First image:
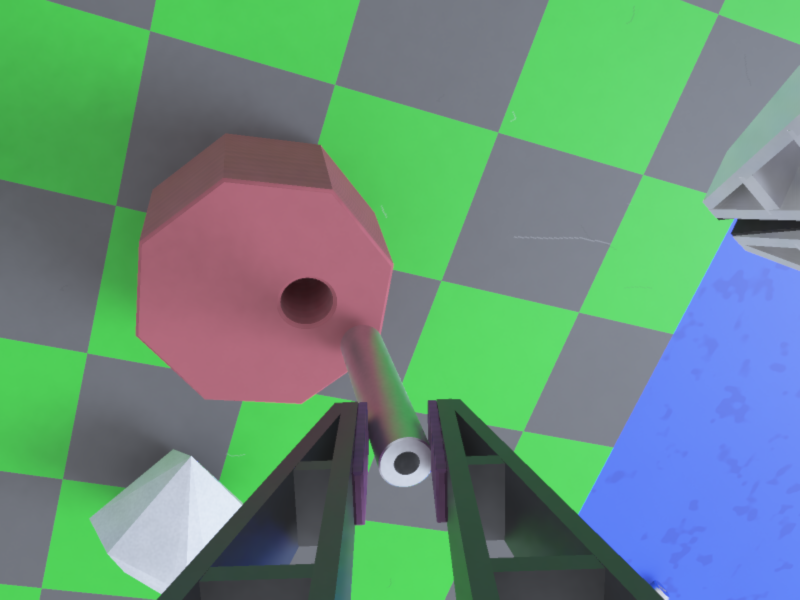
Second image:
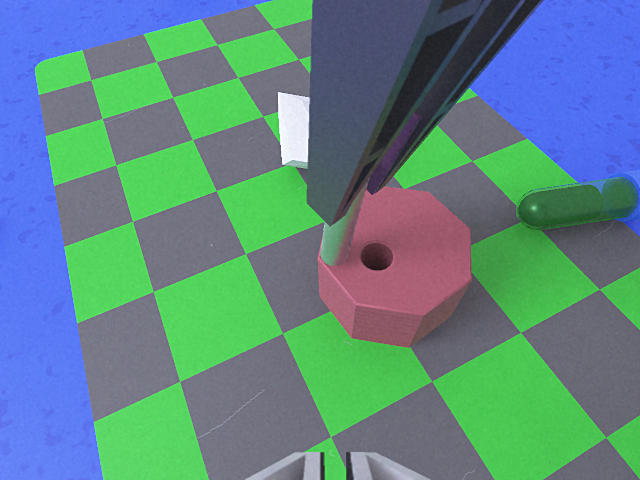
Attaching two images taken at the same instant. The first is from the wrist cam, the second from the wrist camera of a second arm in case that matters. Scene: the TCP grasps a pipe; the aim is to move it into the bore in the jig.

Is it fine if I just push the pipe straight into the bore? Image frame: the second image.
No. Swing the pipe's back end 5° to the left and 6° away from the viewer, pivoting on its leading end. Move the pipe 15.1 mm to the right and 2.9 mm away from the viewer. Then push it straight in.
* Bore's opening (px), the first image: (307, 302)
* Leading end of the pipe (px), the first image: (361, 344)
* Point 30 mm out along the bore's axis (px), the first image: (318, 377)
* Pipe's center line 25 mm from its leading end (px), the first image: (380, 393)
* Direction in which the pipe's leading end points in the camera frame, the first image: [-0.19, -0.34, 0.92]
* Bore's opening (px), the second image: (376, 255)
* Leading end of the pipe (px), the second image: (334, 253)
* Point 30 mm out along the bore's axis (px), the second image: (386, 201)
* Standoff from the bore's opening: 2.9 mm
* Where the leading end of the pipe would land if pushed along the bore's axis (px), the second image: (334, 257)
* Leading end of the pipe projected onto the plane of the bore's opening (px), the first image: (360, 338)
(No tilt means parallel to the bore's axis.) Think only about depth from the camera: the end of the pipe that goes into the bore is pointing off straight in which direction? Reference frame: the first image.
Away from the camera
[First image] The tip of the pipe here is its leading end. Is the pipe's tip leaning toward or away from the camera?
It's leaning away from the camera.
